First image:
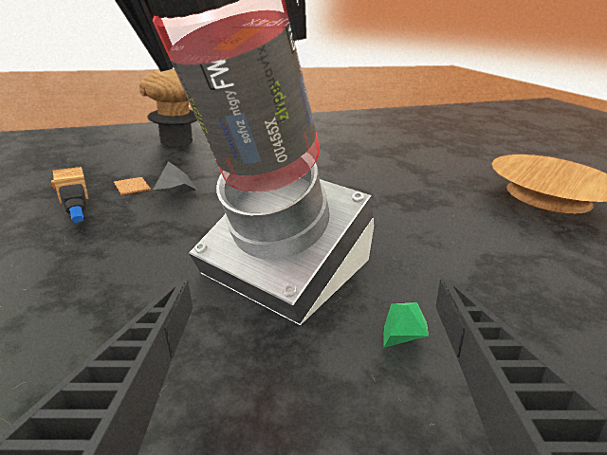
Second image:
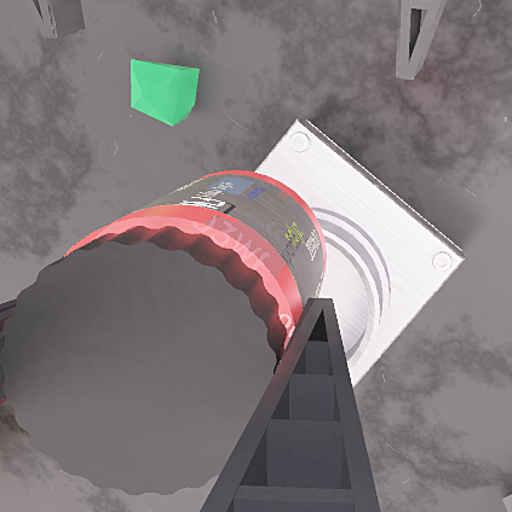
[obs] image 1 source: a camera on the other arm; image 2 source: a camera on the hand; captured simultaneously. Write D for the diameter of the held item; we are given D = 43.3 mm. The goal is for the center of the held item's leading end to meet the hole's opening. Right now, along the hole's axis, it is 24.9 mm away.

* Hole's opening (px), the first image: (266, 177)
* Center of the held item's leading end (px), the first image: (271, 162)
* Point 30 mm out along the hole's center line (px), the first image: (250, 128)
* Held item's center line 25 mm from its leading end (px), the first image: (254, 111)
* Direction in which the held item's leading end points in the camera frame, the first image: [0.22, 0.70, 0.68]
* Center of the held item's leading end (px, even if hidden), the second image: (242, 253)
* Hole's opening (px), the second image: (290, 311)
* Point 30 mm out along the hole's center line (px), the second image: (269, 337)
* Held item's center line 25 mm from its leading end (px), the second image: (221, 279)
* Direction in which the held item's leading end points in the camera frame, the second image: [-0.04, -0.25, 0.97]
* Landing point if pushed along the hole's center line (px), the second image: (263, 241)
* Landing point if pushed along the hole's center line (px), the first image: (283, 202)

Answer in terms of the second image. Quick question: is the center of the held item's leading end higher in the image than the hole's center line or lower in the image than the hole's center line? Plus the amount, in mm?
21 mm higher

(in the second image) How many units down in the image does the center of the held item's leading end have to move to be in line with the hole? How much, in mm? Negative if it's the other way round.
21

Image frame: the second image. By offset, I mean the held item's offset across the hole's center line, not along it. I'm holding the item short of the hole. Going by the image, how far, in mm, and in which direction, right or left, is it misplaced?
7 mm, left

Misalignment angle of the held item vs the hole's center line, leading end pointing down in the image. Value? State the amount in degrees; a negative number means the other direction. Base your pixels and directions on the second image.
-5

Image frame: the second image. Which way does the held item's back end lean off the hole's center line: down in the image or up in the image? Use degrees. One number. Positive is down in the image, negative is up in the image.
5

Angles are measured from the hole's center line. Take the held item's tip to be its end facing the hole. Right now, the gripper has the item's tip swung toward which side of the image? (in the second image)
Left

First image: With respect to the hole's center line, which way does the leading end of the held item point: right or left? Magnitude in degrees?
2 degrees right

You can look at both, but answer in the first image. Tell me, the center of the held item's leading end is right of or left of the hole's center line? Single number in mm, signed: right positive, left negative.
4

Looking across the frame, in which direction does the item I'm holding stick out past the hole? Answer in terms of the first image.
To the right.

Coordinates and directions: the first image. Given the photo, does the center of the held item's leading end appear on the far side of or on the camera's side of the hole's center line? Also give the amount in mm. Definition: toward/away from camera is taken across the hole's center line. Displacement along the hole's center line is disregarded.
22 mm to the camera's side
